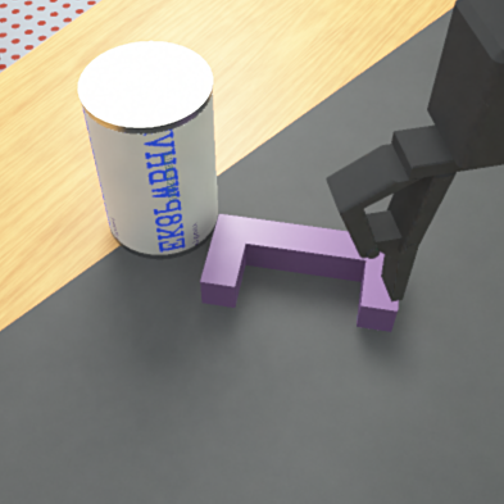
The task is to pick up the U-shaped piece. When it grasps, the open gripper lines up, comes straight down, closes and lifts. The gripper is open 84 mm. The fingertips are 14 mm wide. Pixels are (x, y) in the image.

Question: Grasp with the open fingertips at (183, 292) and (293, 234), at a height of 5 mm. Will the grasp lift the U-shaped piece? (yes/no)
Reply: no
